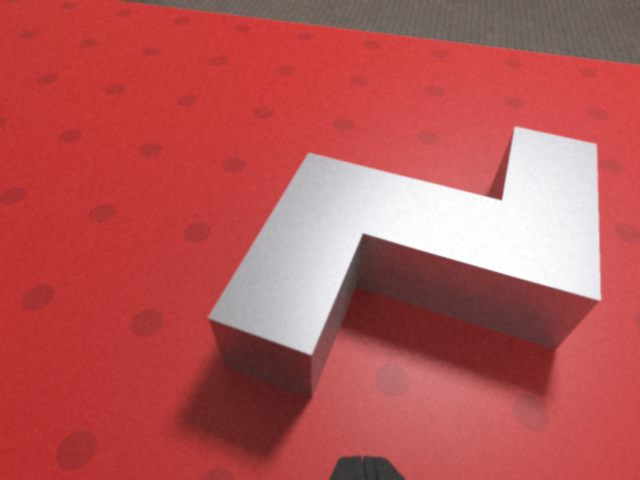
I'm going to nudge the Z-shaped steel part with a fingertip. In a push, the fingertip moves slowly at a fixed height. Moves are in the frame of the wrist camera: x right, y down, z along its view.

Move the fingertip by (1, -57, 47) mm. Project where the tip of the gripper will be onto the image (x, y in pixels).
(350, 215)

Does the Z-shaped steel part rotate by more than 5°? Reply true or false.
true
